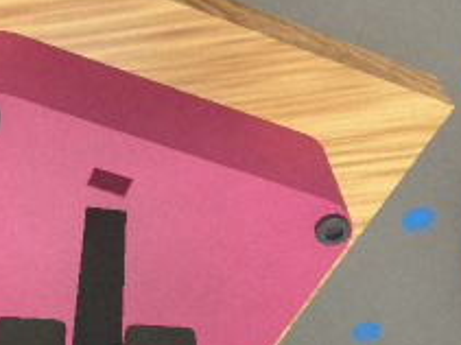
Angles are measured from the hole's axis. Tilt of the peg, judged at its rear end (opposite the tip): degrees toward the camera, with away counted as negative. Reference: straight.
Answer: 2°

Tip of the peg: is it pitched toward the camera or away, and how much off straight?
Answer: Away, 2°

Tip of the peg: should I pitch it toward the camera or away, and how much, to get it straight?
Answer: Toward, 2°

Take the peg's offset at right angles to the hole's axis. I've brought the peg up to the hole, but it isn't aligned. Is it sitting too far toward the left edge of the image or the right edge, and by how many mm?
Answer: The left edge, 1 mm

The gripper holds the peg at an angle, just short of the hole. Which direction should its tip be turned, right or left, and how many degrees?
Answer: Left, 3 degrees

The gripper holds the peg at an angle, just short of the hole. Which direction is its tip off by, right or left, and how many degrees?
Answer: Right, 3 degrees

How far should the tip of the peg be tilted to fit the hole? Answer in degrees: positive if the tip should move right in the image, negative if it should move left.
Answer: -3°

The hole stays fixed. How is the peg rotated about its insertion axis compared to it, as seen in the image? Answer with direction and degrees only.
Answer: counterclockwise 16 degrees

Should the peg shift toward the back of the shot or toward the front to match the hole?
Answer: Toward the front
